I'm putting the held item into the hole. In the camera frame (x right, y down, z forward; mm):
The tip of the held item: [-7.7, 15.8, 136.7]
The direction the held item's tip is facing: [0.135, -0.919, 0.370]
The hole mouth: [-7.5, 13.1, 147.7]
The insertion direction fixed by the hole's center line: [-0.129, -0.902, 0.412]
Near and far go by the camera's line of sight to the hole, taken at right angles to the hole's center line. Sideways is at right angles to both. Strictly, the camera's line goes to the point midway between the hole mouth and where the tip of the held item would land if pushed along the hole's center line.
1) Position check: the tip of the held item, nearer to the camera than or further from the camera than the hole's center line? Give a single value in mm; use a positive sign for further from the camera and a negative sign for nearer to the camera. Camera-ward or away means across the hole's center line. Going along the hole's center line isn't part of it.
-8.9
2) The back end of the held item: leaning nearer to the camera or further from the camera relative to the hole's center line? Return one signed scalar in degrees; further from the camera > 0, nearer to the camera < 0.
+3
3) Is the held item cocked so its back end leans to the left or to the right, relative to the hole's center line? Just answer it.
Left
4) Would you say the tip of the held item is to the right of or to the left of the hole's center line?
Left
